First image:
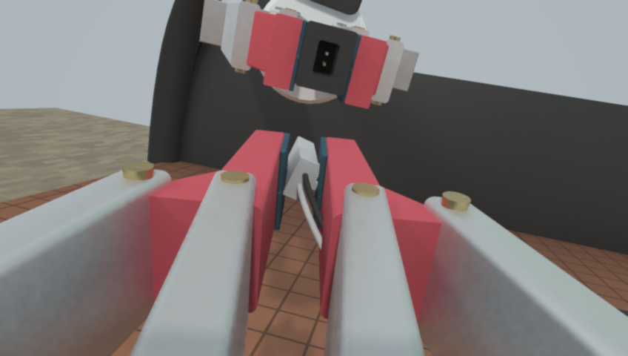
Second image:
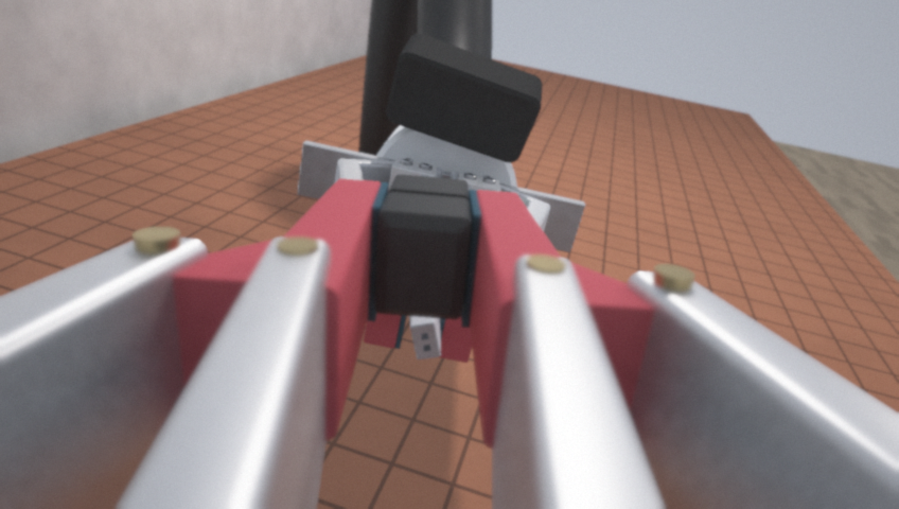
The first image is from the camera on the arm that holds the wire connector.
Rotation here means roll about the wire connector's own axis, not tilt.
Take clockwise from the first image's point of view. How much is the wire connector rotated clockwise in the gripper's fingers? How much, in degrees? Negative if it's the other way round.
21

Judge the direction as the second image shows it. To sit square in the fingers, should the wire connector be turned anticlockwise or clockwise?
clockwise

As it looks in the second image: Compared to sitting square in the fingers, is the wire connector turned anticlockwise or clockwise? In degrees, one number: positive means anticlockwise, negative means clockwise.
21
